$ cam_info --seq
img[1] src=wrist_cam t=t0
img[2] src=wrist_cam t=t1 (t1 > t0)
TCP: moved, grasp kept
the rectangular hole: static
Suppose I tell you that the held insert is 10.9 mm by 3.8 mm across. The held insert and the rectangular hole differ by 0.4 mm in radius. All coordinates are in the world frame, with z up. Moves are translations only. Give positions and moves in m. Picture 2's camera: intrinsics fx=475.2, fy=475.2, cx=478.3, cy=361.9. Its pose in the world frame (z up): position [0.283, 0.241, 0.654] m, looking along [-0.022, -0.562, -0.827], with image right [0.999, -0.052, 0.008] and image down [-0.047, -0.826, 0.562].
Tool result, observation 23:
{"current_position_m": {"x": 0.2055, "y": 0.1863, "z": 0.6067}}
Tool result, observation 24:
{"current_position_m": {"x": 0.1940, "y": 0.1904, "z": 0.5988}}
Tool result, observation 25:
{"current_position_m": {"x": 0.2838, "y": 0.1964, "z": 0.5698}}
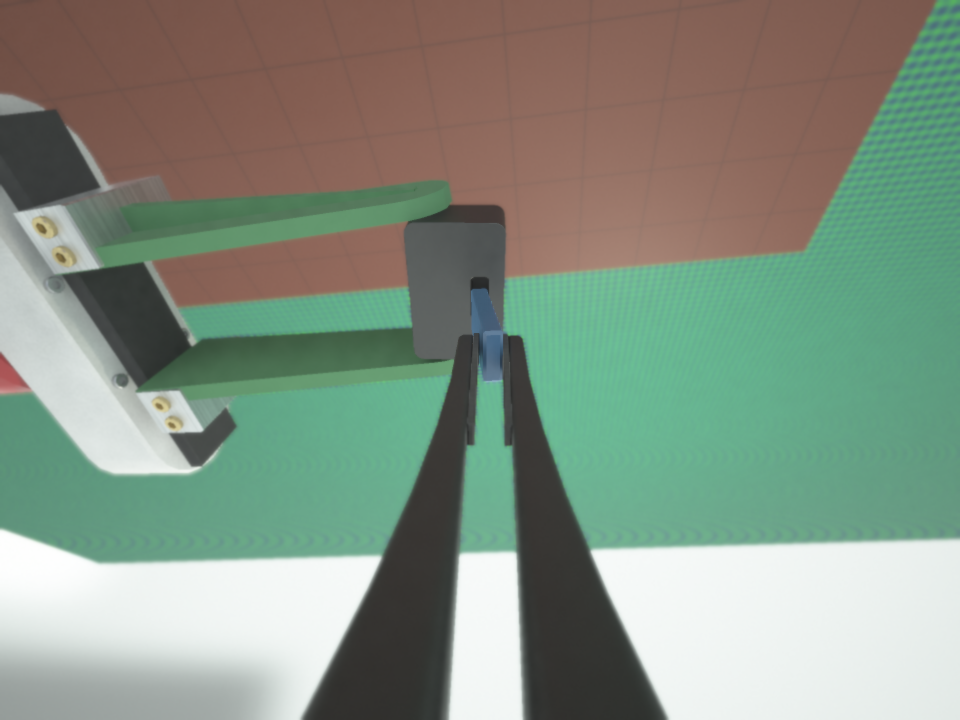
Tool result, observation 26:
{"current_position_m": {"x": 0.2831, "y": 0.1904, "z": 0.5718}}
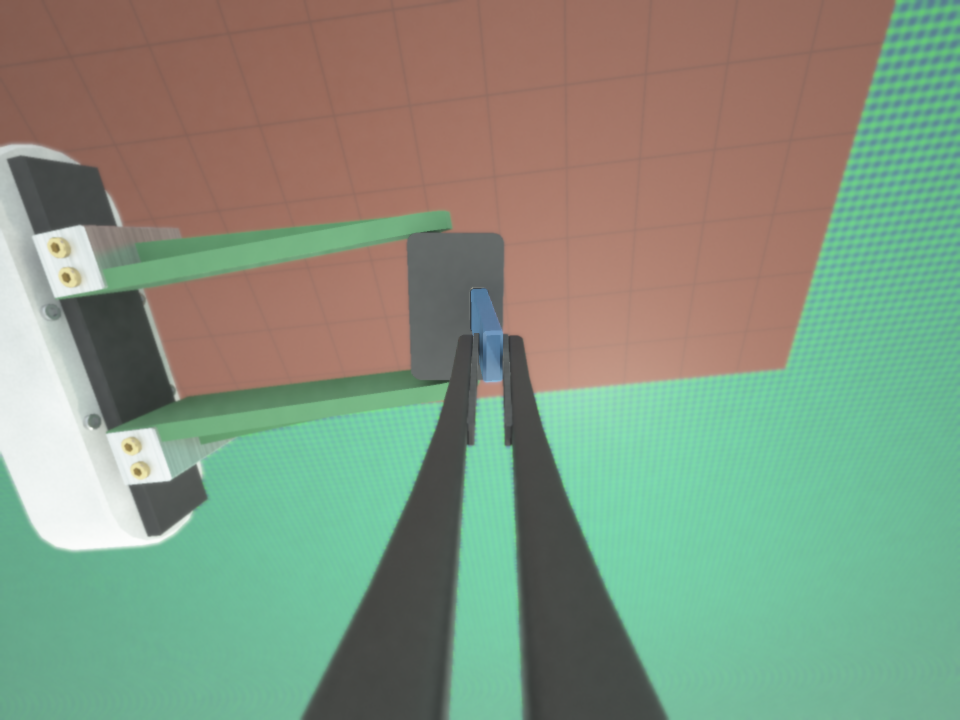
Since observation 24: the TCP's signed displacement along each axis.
{"x": 0.0891, "y": 0.0000, "z": -0.0270}
